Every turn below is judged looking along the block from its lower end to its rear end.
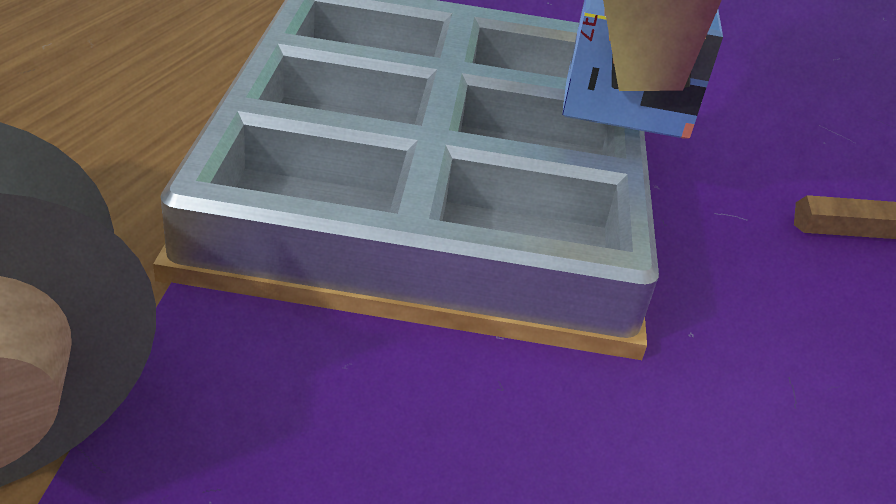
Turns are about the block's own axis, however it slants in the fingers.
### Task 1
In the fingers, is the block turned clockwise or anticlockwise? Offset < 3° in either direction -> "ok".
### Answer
ok
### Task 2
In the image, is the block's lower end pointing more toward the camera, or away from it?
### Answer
away
